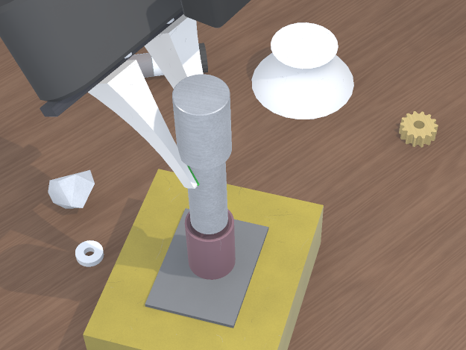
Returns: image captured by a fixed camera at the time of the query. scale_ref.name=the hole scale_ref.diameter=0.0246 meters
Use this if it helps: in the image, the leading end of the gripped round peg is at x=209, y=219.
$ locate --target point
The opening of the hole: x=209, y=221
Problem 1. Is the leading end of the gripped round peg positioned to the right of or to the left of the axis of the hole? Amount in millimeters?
0.0 mm
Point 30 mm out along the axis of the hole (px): x=207, y=191
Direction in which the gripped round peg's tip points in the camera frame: [0.01, 0.60, 0.80]
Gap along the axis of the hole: 2.2 mm
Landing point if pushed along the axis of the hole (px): x=209, y=221
